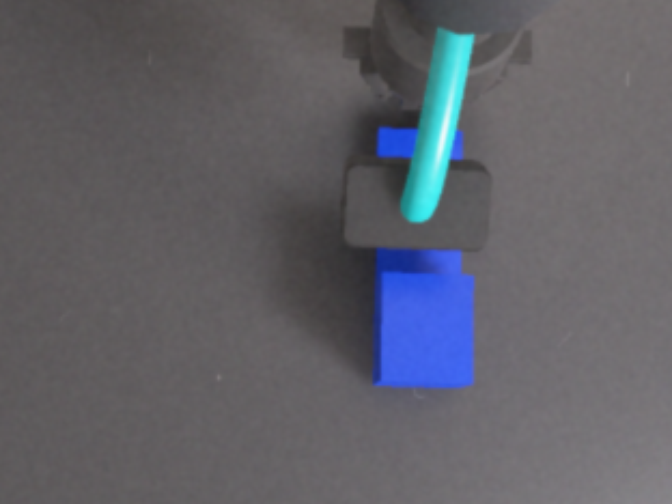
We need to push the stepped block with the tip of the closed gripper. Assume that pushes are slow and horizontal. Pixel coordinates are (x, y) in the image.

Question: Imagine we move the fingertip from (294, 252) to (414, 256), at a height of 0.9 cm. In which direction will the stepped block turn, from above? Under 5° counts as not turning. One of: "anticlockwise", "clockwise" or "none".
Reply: clockwise
